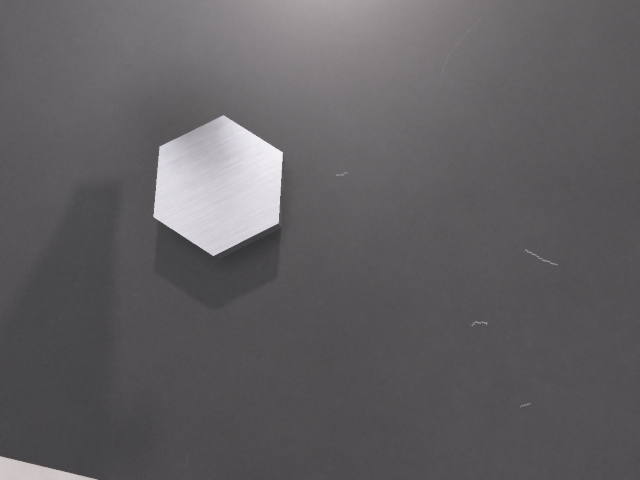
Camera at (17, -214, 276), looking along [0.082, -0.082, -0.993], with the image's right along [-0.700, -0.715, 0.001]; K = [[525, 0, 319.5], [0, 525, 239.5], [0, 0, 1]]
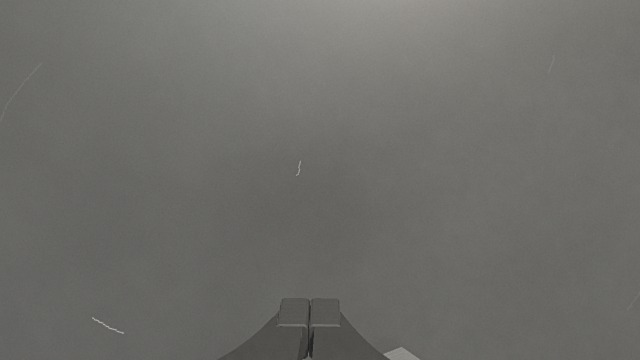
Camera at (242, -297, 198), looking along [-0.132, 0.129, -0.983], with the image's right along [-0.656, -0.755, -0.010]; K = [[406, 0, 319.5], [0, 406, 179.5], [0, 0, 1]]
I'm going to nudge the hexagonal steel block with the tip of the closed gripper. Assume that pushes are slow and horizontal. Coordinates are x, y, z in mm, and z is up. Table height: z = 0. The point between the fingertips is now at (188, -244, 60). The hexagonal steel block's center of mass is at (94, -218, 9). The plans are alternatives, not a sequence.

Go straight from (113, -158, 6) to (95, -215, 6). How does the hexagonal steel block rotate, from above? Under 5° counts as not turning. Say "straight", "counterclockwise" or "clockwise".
straight

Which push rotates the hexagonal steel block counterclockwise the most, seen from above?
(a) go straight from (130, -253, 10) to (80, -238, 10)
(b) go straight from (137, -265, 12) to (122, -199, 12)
(b)

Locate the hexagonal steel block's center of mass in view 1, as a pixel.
(221, 188)

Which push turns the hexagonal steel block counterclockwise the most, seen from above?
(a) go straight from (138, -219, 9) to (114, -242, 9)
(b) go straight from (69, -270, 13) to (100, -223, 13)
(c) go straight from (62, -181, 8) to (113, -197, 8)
(b)
